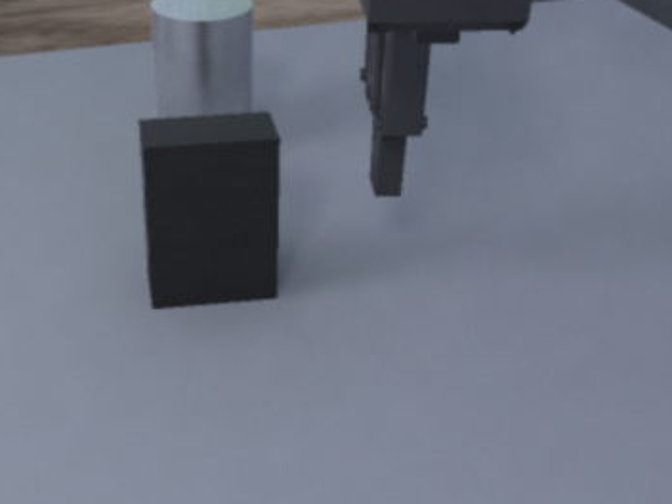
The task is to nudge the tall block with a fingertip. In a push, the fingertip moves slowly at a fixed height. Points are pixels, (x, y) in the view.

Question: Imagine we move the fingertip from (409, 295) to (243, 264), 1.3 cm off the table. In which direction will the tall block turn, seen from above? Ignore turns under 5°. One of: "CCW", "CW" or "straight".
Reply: straight
